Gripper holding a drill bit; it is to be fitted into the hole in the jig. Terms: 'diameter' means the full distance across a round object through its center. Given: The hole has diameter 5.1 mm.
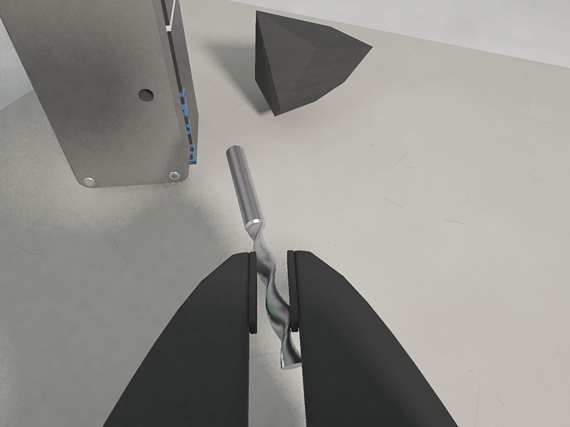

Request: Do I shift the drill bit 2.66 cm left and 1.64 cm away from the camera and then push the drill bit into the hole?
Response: Not yet. Swing the drill bit's back end 8.5° left, pivoting on its leading end. Then make that move, and push it straight in.
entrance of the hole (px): (146, 95)
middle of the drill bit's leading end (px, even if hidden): (234, 151)
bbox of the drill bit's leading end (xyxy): [227, 145, 241, 157]
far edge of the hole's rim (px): (146, 102)
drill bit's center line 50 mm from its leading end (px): (281, 321)
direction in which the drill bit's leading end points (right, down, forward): [-0.25, -0.73, 0.64]
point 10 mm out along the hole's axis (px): (142, 112)
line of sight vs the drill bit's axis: 41.1°
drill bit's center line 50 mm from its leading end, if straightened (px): (242, 323)
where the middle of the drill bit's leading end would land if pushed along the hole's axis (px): (230, 63)
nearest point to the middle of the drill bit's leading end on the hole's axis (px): (128, 187)
